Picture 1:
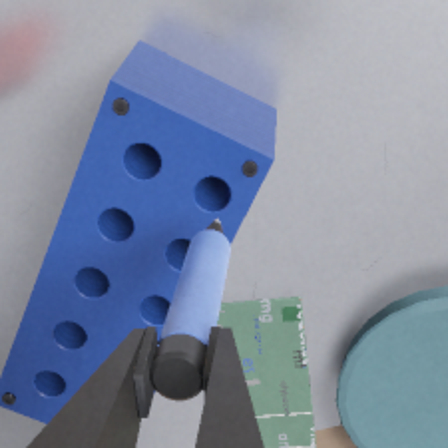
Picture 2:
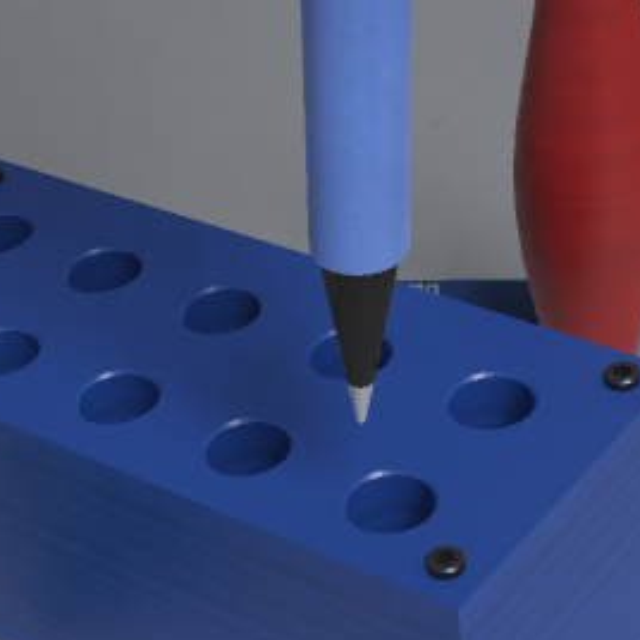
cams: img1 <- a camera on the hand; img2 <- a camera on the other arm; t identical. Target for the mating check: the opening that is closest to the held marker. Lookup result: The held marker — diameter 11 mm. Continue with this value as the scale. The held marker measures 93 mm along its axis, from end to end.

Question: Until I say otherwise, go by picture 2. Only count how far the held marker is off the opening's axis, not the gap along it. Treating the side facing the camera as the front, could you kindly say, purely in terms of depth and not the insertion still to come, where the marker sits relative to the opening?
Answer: In front of it

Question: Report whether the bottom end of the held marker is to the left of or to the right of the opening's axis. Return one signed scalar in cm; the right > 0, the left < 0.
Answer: -0.24

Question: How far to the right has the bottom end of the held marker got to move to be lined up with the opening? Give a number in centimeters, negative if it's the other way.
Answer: 0.24

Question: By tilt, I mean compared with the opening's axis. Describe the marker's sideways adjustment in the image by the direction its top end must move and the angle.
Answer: Left, 5°

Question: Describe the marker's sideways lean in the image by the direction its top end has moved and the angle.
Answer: Right, 5°
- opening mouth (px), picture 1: [212, 194]
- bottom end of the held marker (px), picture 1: [217, 220]
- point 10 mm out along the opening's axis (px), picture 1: [209, 207]
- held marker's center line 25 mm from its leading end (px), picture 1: [209, 250]
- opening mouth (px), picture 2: [390, 501]
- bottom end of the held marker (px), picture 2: [361, 419]
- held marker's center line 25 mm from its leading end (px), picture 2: [358, 238]
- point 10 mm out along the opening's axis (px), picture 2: [382, 438]
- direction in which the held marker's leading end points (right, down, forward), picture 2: [0.06, 0.68, 0.73]
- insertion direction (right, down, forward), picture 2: [0.14, 0.69, 0.71]
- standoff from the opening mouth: 1.49 cm
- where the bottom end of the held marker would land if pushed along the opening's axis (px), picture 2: [372, 515]
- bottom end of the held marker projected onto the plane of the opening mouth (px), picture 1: [221, 200]

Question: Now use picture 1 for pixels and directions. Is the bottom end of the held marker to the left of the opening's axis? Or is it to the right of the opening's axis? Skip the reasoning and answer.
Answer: right
